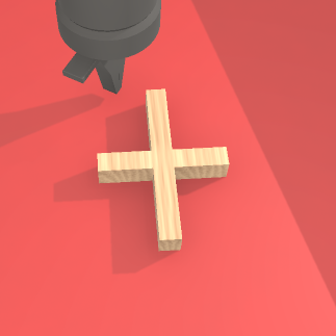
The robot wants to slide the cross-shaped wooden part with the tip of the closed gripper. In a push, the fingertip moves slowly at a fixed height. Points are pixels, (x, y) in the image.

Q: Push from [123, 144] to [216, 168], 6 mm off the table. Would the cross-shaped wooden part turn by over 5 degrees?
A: Yes.
